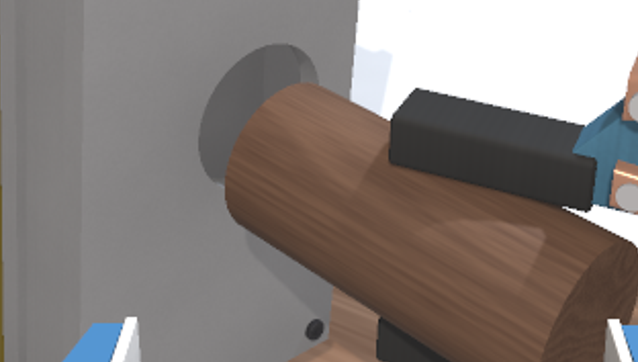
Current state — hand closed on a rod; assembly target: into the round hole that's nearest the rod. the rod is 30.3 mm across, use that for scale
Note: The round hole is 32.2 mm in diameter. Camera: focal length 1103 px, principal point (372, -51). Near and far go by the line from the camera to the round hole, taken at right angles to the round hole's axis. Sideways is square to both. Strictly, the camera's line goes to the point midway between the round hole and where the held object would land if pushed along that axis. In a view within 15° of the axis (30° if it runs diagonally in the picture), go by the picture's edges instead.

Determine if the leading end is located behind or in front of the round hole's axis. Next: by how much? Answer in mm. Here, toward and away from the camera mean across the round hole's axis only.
In front, 6.1 mm
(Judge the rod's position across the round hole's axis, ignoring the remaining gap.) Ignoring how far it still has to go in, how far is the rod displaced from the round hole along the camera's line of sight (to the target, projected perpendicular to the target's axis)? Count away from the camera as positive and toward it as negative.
-6.1 mm
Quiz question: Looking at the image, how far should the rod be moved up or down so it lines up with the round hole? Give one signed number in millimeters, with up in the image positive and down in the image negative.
+4.3 mm
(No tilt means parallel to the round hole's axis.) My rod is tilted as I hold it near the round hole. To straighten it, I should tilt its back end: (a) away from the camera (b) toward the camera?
b
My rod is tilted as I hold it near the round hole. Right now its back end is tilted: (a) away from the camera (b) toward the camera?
a
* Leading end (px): (284, 156)
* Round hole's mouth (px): (261, 117)
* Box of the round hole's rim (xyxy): [198, 43, 319, 190]
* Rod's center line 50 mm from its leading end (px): (496, 277)
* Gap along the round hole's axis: 15.6 mm
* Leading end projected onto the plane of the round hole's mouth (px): (233, 125)
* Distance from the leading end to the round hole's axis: 7.5 mm
